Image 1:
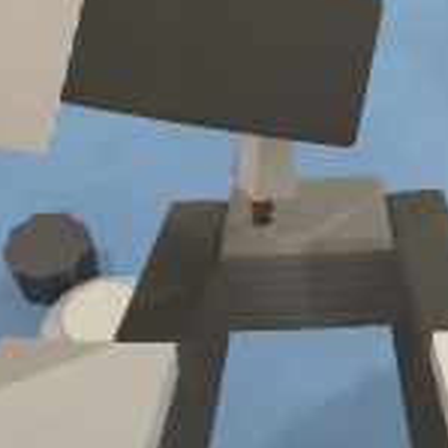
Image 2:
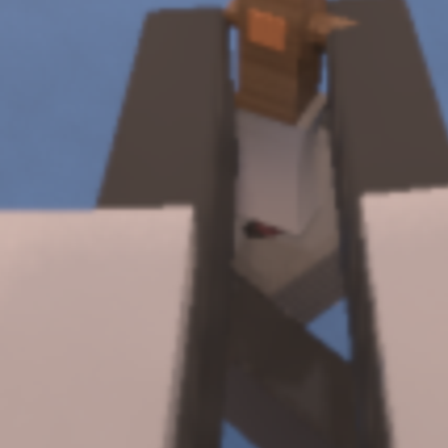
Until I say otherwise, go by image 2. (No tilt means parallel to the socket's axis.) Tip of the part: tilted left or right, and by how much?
Left by 5°
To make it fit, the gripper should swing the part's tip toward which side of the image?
Right
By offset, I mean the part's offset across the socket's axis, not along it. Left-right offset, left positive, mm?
-2 mm
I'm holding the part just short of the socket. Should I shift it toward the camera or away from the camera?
I should shift it away from the camera.
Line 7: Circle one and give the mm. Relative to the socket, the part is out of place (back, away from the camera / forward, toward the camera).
Forward, toward the camera, 3 mm
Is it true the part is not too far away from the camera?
Yes
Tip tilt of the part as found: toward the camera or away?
As found, the tip is tilted 4° toward the camera.
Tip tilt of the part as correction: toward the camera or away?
As correction, the tip should be tilted 4° away from the camera.
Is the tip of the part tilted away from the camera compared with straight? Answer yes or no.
no
